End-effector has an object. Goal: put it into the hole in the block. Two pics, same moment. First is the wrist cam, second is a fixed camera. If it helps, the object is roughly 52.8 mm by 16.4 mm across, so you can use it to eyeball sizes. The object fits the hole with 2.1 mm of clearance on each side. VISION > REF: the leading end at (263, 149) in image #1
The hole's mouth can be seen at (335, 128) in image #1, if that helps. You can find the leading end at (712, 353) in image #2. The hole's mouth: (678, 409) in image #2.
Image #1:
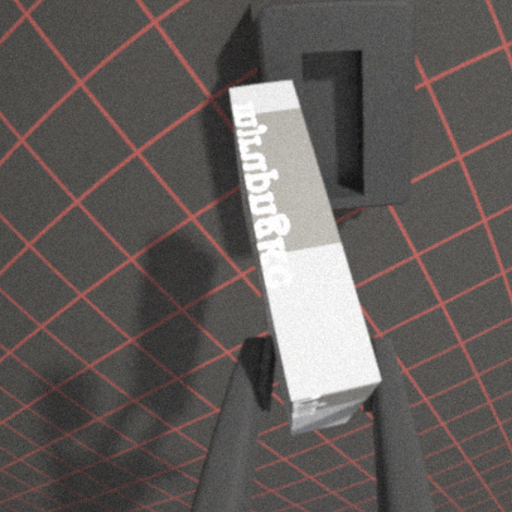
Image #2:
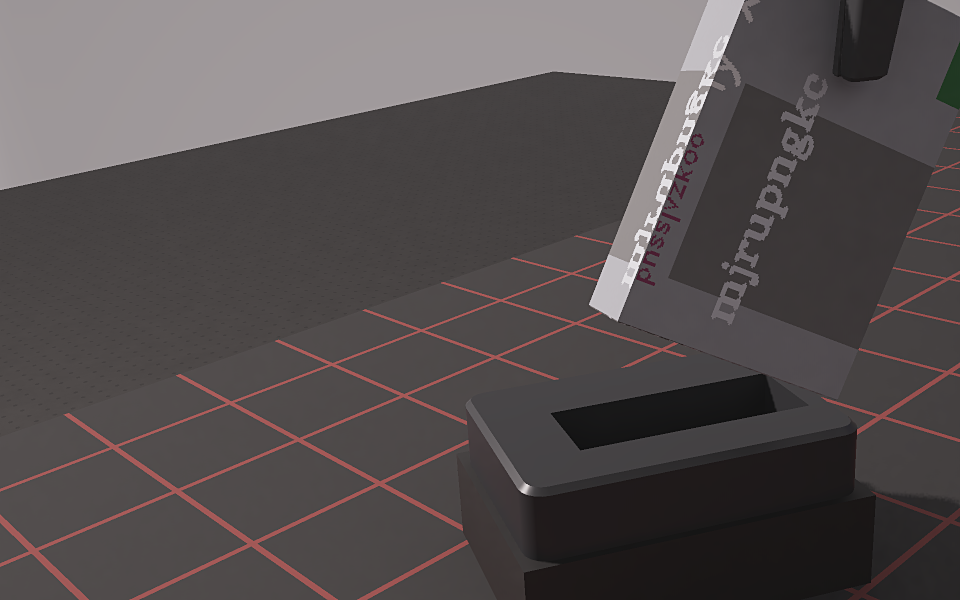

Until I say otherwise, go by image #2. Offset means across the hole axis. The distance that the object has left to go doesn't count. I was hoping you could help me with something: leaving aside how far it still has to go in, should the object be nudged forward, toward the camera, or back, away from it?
back
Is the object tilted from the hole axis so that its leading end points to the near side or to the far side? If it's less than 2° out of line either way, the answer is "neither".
Near side
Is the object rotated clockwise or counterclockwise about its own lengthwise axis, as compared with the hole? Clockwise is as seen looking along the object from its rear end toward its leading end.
Clockwise
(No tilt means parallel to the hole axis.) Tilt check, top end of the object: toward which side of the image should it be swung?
Left
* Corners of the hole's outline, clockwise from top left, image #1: (301, 53), (362, 49), (364, 195), (311, 200)
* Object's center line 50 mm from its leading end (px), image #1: (296, 297)
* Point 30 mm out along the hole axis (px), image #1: (348, 159)
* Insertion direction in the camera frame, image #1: [-0.13, -0.63, 0.77]
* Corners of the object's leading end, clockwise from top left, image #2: (588, 305), (796, 380), (837, 400), (617, 322)
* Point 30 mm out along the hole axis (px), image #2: (677, 290)
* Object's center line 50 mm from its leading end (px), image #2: (805, 125)
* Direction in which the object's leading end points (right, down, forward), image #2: [-0.36, 0.93, 0.09]
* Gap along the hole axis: 25 mm
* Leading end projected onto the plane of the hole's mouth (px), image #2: (712, 459)
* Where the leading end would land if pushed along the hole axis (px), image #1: (263, 125)
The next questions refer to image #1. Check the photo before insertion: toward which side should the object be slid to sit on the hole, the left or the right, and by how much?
The right, 25 mm
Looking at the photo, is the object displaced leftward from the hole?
Yes
